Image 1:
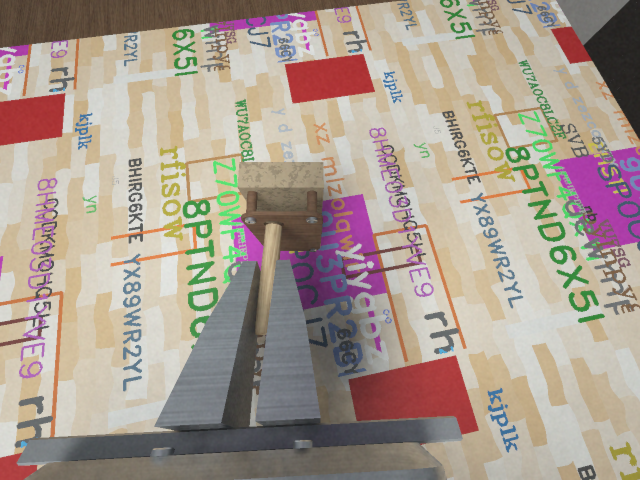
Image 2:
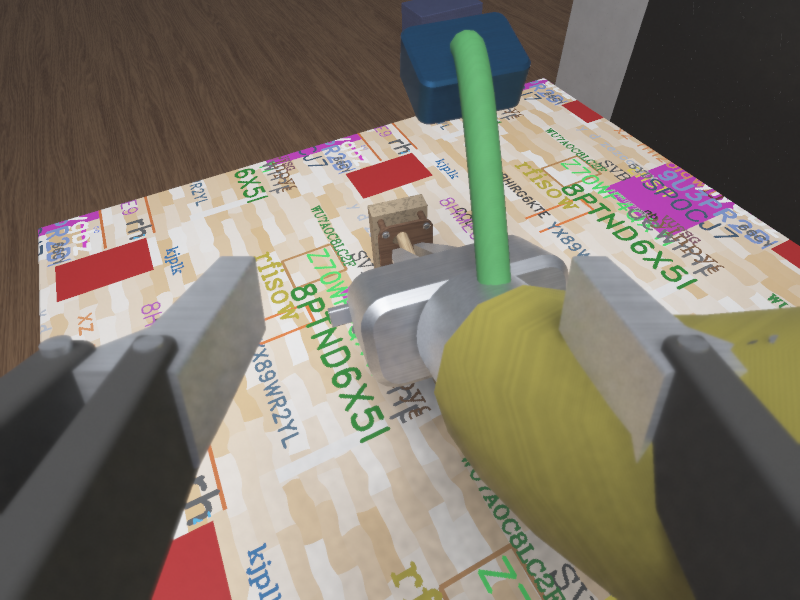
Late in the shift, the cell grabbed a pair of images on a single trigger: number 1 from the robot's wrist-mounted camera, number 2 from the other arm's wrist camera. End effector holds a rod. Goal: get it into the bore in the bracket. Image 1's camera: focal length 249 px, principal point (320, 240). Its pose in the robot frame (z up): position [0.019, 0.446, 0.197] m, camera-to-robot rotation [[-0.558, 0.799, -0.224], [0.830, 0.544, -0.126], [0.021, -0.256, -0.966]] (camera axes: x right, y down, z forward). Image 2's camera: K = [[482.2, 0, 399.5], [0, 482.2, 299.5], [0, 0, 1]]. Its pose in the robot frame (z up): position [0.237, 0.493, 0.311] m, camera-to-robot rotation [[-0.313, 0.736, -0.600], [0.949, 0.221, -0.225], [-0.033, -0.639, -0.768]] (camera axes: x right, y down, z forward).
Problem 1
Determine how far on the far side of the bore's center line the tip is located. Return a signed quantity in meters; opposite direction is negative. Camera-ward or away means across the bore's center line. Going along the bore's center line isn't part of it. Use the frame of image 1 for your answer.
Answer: -0.005

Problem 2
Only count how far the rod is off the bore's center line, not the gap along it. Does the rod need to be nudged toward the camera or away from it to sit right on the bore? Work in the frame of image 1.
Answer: Away from it

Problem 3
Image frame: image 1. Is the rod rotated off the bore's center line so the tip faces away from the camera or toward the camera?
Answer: Away

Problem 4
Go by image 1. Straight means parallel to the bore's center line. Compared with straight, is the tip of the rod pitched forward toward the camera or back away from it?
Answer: The tip is pitched back away from the camera.

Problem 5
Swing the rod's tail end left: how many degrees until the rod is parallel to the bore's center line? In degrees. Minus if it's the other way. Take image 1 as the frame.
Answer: -3.3

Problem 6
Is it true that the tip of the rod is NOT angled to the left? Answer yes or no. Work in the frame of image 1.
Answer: yes

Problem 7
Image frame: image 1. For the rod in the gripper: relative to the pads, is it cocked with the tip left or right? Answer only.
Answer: Right

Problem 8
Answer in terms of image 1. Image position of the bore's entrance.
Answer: (274, 224)

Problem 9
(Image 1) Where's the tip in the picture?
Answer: (274, 225)

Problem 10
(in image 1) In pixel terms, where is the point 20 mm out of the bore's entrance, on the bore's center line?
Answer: (272, 262)

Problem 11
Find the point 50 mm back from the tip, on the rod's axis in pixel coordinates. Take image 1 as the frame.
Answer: (263, 331)

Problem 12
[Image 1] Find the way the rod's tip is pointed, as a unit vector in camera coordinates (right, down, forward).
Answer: [0.03, -0.94, 0.35]

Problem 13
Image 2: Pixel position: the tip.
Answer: (401, 236)

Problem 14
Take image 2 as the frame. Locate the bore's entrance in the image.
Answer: (399, 239)

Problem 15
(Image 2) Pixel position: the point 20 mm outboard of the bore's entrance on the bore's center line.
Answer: (407, 258)

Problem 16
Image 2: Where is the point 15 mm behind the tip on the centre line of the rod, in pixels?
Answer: (406, 248)

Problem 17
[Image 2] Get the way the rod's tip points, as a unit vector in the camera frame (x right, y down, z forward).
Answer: [-0.24, -0.68, 0.70]

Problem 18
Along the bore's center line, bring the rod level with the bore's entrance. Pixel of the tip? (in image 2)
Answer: (400, 234)

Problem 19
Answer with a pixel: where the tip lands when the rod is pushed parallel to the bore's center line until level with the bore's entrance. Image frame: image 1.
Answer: (274, 221)
